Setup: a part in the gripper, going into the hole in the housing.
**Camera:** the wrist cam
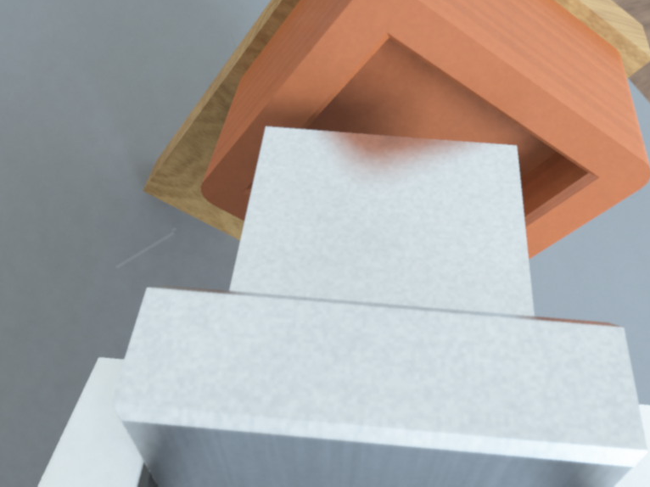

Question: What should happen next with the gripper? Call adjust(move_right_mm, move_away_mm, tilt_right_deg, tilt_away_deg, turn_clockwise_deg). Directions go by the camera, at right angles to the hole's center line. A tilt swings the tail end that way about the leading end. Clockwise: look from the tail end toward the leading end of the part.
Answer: adjust(3.9, 0.4, -2, -4, 33)

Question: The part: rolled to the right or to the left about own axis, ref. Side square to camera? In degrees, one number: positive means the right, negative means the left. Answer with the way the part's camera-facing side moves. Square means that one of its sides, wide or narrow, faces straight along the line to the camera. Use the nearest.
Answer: +1

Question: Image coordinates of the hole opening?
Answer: [411, 185]

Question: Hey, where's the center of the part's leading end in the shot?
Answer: [383, 207]

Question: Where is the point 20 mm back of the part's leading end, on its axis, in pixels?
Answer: [375, 328]

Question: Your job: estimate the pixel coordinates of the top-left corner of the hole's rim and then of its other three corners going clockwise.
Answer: [388, 41], [589, 177], [428, 287], [250, 192]

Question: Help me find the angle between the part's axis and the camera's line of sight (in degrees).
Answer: 51

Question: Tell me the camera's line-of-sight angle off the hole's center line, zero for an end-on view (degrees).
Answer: 45

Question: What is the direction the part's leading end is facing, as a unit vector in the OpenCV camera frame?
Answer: [0.08, -0.76, 0.65]

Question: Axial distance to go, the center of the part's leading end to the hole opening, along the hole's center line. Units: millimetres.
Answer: 5.5 mm

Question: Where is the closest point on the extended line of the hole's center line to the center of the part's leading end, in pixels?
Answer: [409, 211]

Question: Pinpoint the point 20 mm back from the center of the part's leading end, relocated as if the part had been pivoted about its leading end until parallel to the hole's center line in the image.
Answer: [369, 322]

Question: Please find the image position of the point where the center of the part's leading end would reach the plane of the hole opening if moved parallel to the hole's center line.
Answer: [386, 180]
